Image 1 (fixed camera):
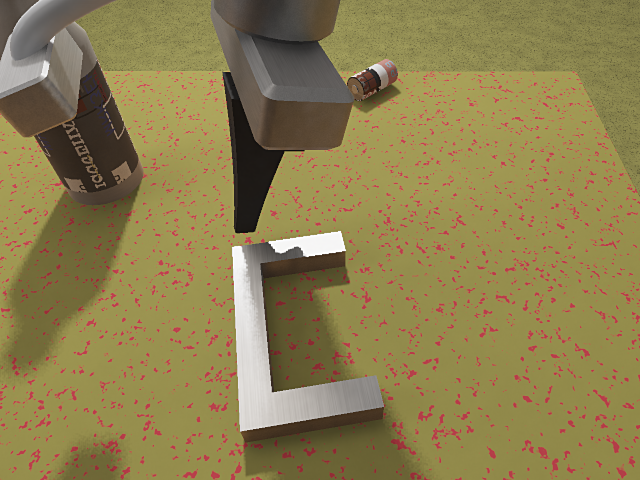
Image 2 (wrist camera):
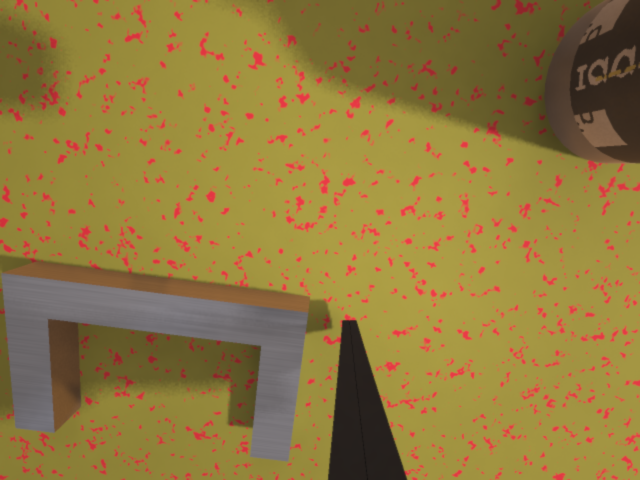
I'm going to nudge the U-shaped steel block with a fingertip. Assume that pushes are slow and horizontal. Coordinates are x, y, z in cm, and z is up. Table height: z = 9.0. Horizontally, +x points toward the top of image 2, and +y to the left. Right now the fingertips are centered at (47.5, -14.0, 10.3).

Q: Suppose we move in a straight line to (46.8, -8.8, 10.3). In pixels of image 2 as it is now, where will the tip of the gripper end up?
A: (238, 342)

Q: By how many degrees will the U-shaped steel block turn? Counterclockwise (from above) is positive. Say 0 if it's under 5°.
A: 0
